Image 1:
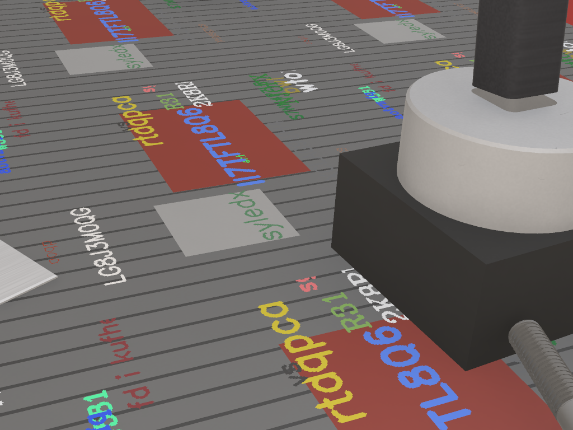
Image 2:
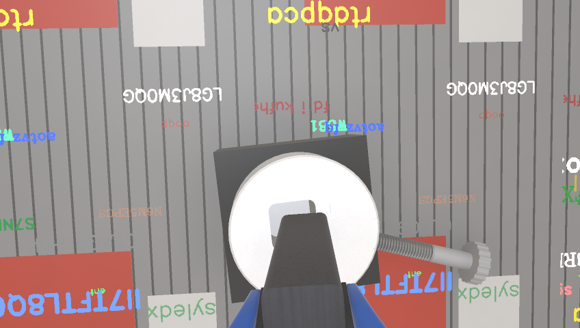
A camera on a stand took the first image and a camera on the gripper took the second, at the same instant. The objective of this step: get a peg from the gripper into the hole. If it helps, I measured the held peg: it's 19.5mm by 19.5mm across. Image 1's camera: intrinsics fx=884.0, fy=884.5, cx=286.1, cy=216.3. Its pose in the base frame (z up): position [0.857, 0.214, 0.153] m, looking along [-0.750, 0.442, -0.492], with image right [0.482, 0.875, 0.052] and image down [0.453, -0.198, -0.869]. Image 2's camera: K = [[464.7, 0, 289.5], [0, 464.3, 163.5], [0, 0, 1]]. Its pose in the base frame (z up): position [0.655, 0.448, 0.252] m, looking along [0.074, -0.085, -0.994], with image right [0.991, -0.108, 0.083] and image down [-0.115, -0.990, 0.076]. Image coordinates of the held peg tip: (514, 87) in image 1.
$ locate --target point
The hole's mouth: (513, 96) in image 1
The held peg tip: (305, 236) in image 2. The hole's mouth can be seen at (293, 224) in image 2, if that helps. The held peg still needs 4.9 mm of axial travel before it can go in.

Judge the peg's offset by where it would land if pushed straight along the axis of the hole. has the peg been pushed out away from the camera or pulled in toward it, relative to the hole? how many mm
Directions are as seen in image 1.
pulled in toward the camera, 6 mm
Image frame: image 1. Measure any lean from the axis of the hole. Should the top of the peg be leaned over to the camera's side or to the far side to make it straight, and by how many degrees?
To the camera's side, 5 degrees.
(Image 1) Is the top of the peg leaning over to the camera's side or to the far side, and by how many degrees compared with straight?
To the far side, 5 degrees.
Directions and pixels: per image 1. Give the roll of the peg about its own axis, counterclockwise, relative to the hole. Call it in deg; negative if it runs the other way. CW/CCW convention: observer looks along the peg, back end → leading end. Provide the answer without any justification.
-2
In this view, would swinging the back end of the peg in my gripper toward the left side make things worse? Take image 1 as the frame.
Yes
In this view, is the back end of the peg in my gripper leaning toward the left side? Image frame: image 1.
Yes
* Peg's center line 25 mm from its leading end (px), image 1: (522, 4)
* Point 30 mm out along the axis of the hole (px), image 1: (531, 1)
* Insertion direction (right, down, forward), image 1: [-0.05, 0.87, 0.49]
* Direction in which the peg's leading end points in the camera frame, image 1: [0.01, 0.92, 0.40]
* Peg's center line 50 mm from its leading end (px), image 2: (304, 274)
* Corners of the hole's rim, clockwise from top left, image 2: (267, 204), (314, 198), (319, 244), (273, 250)
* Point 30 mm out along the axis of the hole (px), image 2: (301, 241)
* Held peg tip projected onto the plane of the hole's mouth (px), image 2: (304, 233)
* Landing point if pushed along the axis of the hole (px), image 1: (511, 103)
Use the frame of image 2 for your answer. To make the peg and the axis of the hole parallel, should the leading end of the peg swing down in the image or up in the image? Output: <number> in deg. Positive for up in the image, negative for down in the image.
-1
